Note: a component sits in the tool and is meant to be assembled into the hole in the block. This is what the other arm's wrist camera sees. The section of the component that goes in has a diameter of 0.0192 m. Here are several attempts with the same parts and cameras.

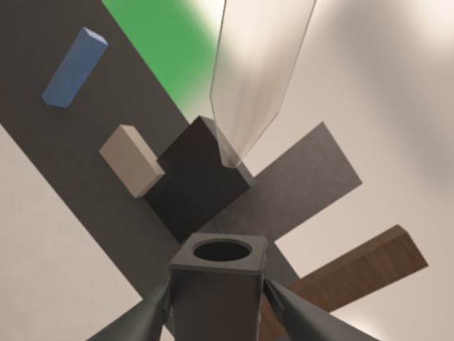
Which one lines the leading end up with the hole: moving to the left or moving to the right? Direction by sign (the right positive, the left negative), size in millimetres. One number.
-2.5

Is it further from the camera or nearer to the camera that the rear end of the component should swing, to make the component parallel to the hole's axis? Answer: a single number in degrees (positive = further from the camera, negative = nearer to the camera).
19

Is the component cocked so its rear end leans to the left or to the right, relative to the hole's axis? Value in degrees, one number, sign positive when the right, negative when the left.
12

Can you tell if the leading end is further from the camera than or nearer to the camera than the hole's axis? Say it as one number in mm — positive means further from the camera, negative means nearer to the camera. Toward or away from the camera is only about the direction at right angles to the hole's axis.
-3.5

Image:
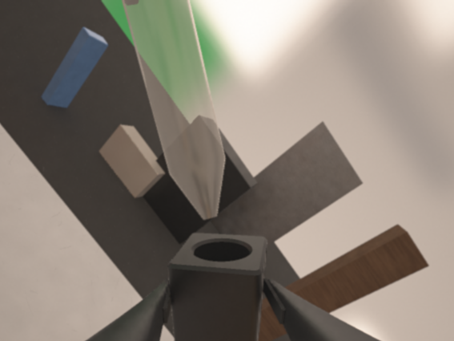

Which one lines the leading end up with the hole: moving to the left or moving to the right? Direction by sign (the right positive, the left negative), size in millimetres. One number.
4.0

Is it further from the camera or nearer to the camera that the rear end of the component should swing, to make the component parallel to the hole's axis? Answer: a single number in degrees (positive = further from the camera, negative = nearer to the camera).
-14

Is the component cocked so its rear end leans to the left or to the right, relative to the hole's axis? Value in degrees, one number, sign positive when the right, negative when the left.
-14

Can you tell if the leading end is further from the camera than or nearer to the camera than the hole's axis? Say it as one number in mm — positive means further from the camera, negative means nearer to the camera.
1.3

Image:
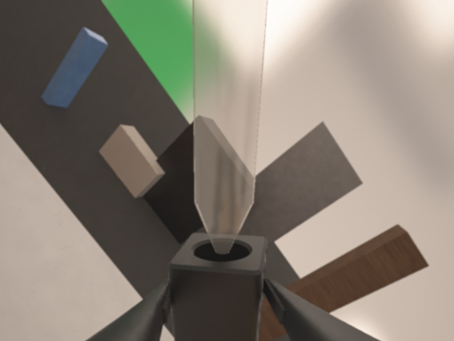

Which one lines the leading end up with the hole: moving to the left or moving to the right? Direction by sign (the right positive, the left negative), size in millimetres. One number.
-0.3

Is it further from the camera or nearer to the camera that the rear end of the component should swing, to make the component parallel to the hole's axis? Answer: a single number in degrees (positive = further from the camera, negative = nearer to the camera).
-3

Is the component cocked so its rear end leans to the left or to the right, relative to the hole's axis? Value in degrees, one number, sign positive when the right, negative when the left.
1

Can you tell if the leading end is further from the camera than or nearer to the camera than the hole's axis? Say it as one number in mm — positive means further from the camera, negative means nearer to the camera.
-3.2

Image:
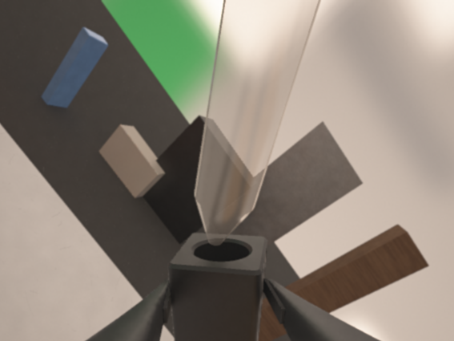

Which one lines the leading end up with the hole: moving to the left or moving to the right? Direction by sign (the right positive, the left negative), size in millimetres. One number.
2.4

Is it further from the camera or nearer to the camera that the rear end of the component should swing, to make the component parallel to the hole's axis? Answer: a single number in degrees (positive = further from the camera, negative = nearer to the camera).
18

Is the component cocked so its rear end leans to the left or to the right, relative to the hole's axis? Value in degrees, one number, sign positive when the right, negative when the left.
11

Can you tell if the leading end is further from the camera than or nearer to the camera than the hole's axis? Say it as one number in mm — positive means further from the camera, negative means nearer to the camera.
-1.5

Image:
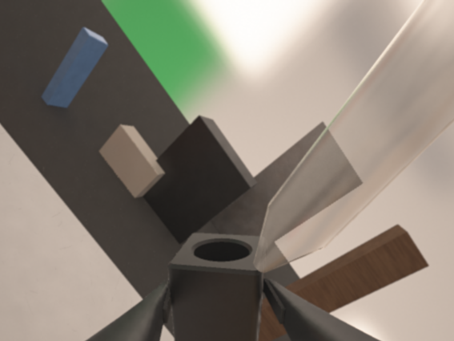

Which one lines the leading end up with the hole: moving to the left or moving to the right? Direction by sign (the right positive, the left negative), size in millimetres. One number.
-13.0

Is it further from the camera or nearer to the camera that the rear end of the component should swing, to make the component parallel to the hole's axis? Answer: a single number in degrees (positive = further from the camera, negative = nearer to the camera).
12

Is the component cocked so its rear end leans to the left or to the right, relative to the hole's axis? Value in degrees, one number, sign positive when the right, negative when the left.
31

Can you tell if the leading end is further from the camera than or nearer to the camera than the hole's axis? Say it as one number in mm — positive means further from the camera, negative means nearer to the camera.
-17.1

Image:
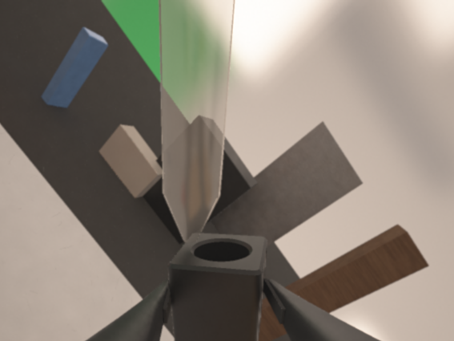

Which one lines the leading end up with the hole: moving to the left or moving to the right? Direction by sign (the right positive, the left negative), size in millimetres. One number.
11.4

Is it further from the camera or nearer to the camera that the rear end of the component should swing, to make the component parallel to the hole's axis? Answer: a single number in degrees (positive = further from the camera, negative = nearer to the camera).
4

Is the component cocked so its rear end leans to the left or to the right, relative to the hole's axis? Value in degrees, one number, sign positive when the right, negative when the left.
4

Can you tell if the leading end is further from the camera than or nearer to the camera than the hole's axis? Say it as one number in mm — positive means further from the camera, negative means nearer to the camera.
2.9

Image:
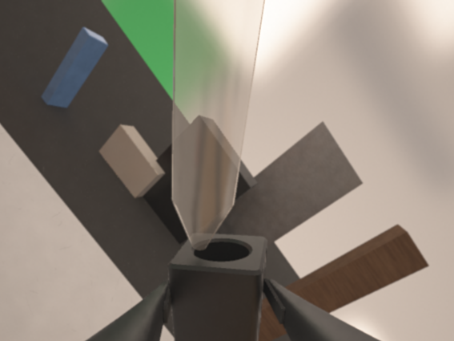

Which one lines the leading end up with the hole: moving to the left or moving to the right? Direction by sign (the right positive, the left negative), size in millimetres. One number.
7.9

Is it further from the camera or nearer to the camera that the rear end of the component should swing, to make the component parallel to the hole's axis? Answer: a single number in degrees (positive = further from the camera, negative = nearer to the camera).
12

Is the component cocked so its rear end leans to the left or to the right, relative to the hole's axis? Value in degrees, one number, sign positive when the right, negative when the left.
6

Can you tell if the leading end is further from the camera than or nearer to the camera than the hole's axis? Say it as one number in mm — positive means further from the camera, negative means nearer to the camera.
-4.7

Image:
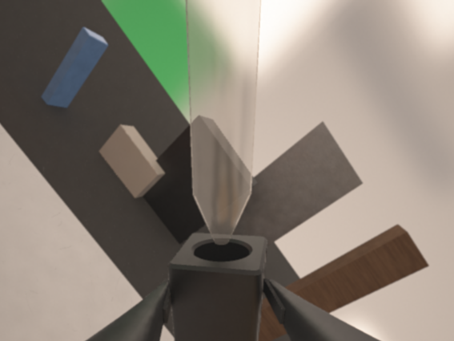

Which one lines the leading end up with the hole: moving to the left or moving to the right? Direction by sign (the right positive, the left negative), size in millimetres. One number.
0.0

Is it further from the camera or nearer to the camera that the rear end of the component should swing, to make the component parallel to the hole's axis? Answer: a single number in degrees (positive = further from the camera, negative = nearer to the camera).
0

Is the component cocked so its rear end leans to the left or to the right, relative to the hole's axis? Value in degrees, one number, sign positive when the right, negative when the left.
0

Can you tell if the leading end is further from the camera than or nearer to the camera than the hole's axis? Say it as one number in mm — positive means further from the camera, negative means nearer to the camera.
0.0
